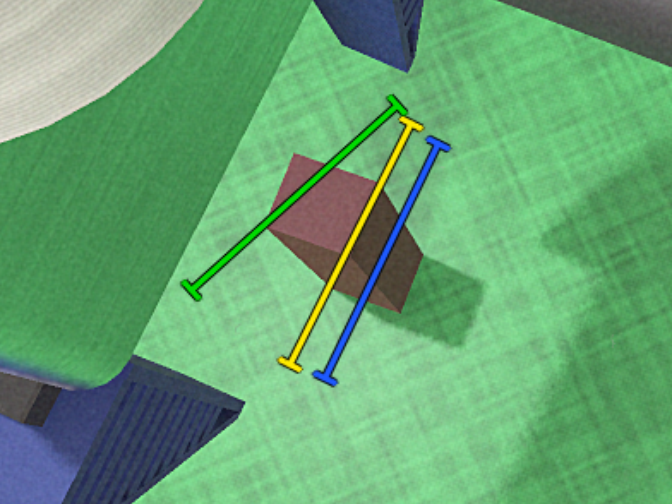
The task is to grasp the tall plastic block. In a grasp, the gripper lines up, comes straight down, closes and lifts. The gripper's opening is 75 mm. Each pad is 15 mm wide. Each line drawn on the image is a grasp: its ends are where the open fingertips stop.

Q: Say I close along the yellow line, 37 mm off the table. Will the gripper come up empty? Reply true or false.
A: false
